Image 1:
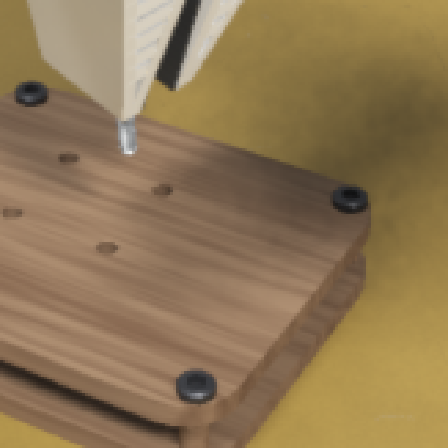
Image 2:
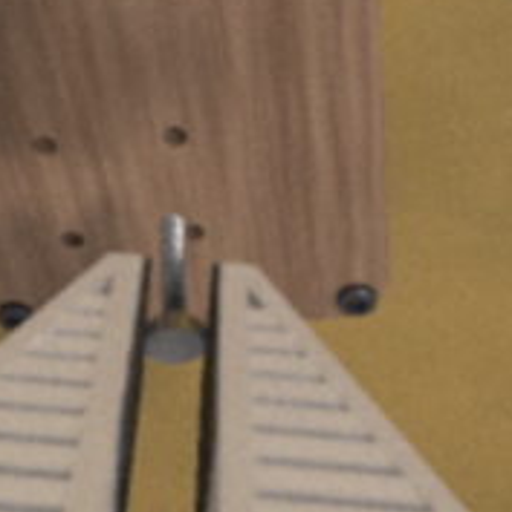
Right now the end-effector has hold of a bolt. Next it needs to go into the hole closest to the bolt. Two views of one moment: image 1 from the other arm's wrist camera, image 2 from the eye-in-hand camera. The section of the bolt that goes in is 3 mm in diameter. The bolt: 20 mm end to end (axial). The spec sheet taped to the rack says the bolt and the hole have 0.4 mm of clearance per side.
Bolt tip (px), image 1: [128, 149]
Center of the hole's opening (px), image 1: [107, 246]
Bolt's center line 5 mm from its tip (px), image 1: [126, 125]
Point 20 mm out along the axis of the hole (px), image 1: [107, 153]
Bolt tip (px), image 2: [171, 221]
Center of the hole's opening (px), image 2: [173, 137]
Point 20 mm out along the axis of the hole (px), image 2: [164, 230]
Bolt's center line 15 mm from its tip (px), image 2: [173, 314]
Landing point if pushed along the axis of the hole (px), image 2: [182, 108]
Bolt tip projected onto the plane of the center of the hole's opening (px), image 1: [127, 262]
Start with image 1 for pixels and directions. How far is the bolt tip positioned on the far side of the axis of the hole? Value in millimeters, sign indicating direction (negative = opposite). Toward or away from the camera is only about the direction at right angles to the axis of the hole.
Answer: -4.5
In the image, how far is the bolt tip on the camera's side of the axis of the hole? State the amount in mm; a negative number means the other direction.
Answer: 4.5
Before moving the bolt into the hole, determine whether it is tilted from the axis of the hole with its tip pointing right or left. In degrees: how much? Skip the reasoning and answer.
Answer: Right, 6°
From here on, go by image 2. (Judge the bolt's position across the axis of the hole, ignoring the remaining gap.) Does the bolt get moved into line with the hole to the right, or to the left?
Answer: left
